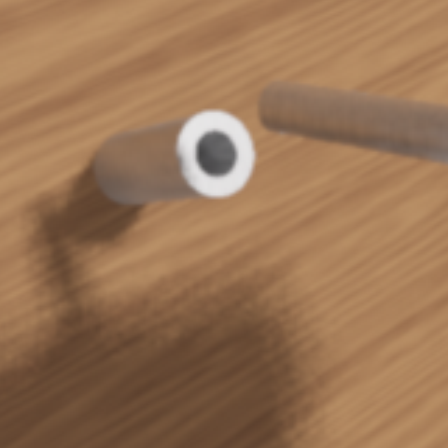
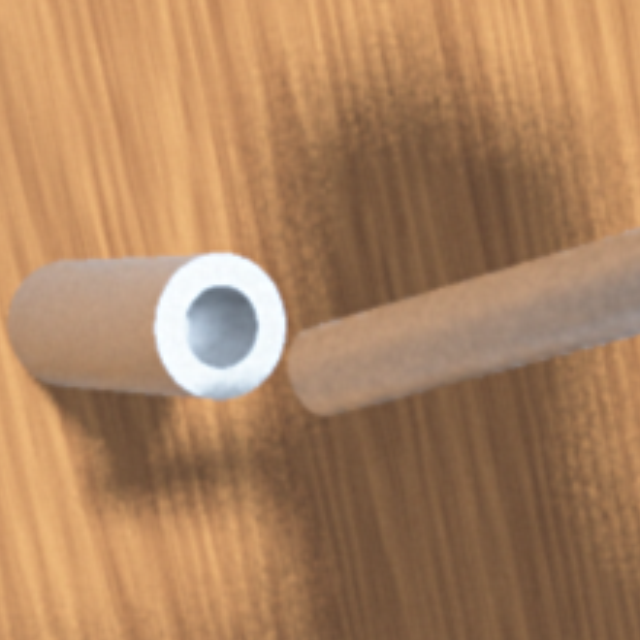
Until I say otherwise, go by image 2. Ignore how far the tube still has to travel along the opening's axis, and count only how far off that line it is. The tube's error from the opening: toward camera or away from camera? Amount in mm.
Toward camera, 5.9 mm.

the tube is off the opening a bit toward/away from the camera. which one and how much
toward, 5.9 mm

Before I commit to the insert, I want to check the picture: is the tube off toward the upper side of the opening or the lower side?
It's off toward the lower side in the picture.

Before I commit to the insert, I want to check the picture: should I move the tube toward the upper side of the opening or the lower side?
Move it toward the upper side in the picture.

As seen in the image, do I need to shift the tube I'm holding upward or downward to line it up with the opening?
upward

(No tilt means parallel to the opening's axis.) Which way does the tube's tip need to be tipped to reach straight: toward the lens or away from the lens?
Away from the lens, by 15°.

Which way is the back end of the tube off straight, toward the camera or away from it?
Away from the camera, by 15°.

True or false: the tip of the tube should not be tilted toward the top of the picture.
False

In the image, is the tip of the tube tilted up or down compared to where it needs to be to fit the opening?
down
